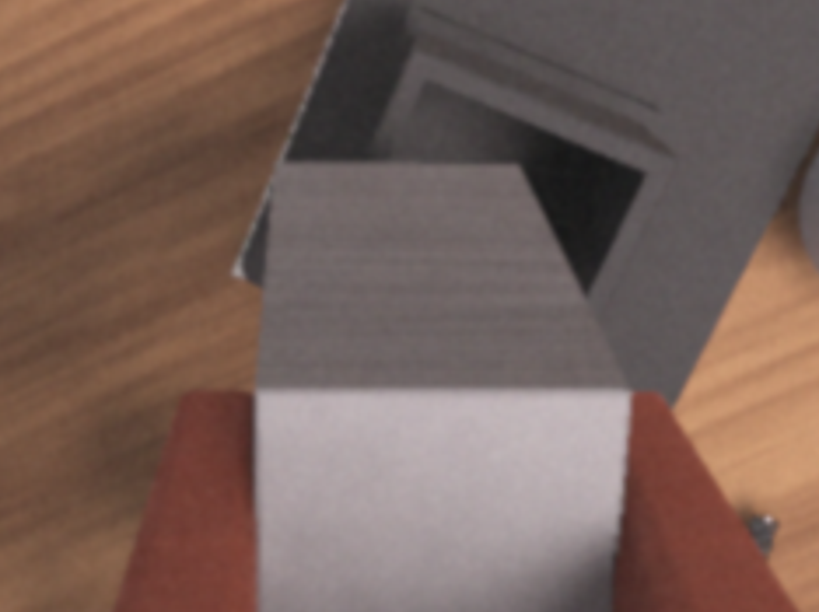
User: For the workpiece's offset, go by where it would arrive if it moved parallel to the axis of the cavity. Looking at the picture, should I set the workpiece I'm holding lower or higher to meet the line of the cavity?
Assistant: higher
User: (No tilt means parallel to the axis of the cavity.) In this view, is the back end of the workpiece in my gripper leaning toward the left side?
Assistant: No
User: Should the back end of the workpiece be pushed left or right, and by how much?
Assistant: Left, 5°
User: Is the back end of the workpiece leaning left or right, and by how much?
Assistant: Right, 5°
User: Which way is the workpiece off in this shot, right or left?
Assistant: It's off to the left.
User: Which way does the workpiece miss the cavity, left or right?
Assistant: left
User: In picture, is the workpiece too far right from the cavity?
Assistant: No
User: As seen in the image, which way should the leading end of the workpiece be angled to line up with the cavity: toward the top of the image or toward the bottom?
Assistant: bottom
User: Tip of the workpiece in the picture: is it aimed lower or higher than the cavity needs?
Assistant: higher
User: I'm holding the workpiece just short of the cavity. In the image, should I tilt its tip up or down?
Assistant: Down
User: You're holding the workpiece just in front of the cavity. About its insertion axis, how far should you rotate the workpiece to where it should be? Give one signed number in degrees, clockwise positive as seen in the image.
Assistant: +22°
